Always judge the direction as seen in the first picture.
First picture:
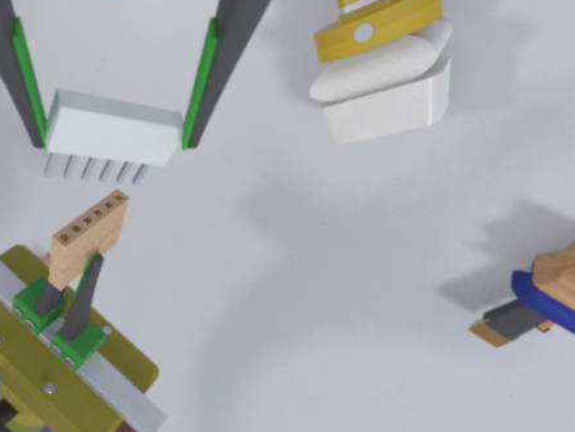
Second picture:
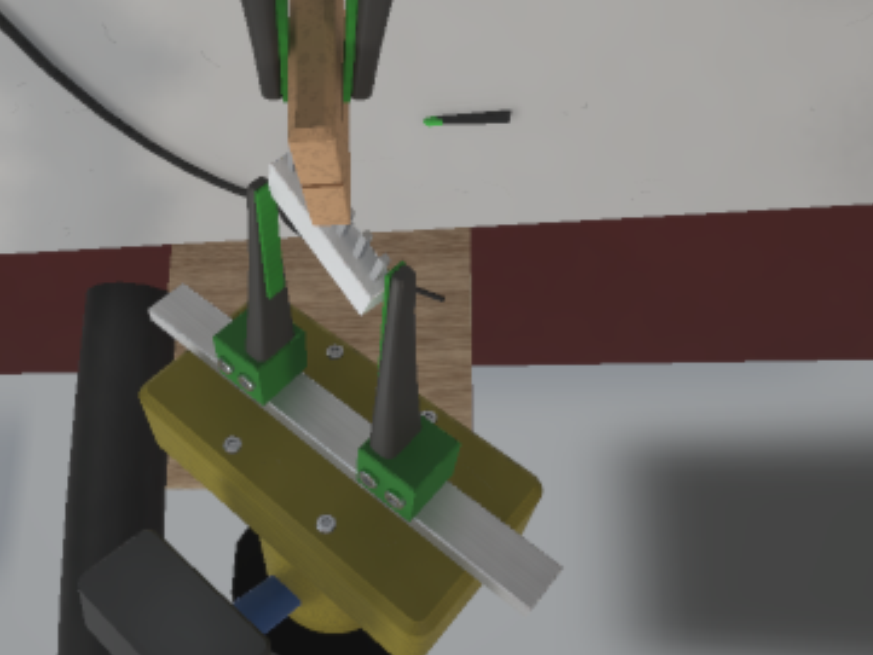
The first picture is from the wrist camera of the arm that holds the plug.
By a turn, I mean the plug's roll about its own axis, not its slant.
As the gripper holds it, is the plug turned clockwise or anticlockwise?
anticlockwise
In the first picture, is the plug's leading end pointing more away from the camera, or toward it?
away
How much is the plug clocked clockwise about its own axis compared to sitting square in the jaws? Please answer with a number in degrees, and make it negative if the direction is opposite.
-13
